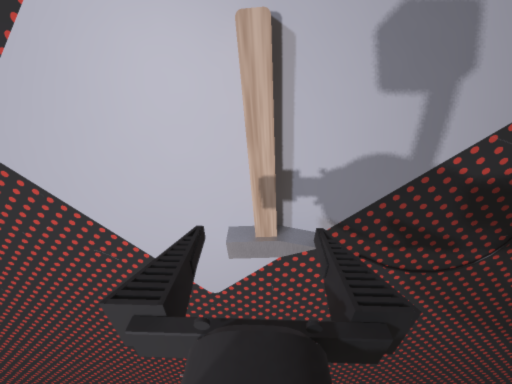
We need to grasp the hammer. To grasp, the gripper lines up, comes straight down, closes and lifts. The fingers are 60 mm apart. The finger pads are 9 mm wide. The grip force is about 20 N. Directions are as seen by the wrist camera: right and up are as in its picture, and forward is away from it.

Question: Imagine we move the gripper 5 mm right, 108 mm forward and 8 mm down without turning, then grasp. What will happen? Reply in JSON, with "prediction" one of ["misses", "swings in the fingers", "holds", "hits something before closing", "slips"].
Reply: {"prediction": "holds"}

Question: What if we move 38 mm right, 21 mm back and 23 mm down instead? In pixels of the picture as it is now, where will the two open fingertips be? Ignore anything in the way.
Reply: (277, 291) and (411, 294)

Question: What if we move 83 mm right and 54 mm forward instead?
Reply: (326, 219) and (403, 221)

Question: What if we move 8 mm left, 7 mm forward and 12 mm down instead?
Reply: (193, 249) and (297, 252)

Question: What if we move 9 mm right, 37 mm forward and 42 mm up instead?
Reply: (229, 164) and (314, 165)
